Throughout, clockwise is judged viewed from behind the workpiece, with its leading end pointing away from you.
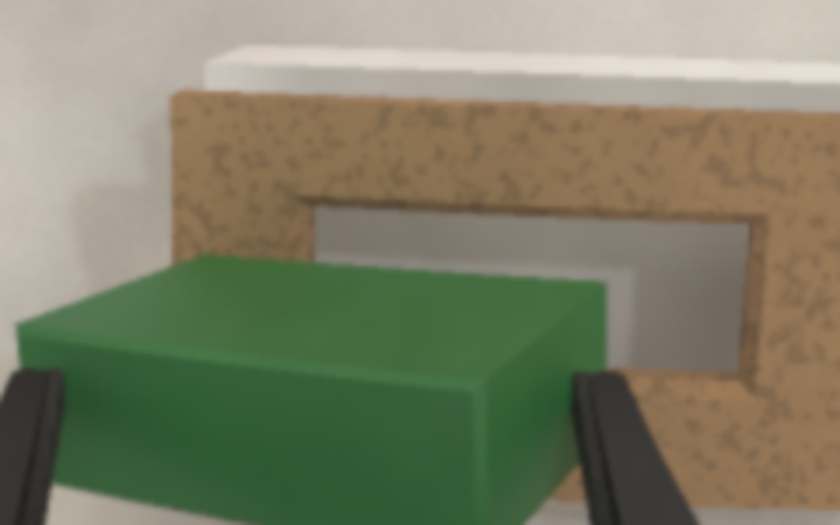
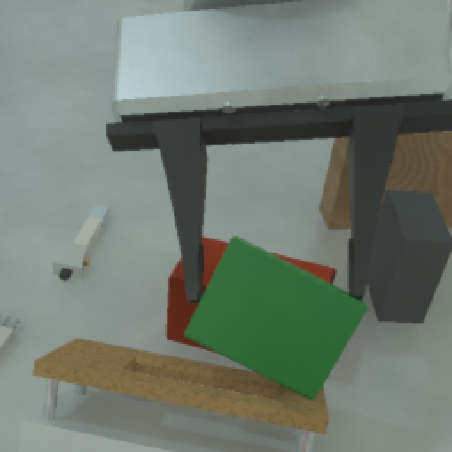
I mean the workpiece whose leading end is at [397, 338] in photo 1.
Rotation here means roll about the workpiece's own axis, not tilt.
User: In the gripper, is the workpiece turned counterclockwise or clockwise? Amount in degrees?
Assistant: counterclockwise, 3.4°
